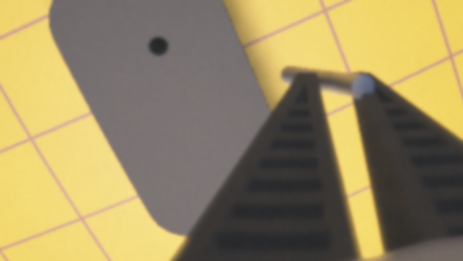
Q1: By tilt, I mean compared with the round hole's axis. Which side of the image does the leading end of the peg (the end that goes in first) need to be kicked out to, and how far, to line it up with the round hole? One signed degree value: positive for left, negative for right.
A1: -12°
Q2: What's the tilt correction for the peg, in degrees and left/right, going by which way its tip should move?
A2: 12° right
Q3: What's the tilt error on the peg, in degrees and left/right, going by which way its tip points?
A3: 12° left
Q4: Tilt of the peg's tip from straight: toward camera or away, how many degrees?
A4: Away, 16°
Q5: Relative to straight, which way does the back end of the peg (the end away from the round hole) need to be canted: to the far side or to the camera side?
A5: Far side
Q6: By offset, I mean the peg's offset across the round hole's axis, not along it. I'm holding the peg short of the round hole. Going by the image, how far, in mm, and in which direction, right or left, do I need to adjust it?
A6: 27 mm, left
